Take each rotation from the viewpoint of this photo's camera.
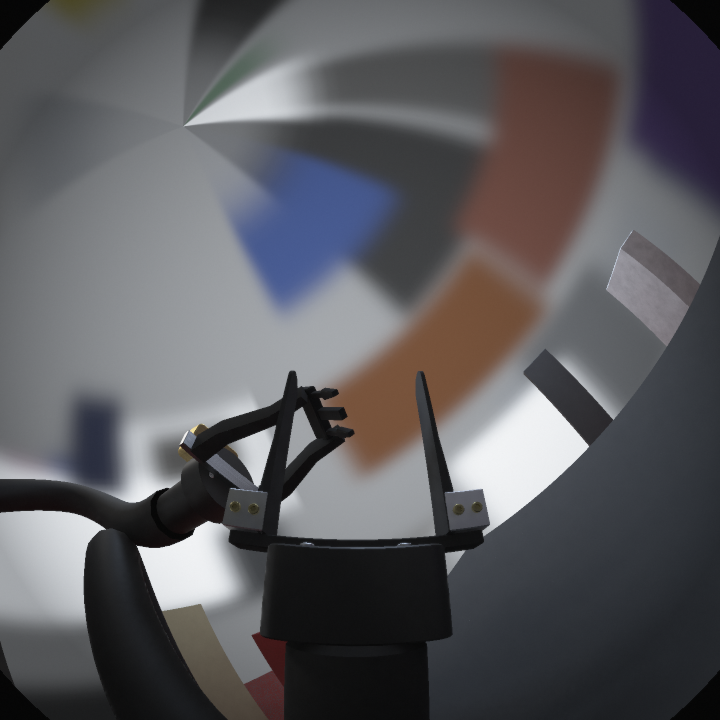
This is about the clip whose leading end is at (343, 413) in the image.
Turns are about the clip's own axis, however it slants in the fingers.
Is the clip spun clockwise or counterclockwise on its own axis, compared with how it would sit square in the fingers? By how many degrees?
clockwise, 22.5°
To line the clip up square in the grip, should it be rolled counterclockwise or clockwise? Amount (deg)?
counterclockwise, 22.5°
